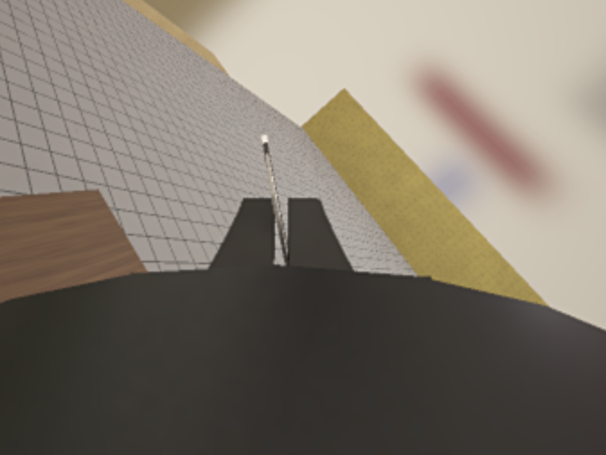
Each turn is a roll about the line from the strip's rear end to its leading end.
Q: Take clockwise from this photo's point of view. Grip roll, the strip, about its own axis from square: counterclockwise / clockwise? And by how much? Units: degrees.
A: Counterclockwise, 10.2 degrees
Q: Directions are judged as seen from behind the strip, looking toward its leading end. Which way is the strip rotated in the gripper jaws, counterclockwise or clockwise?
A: Counterclockwise
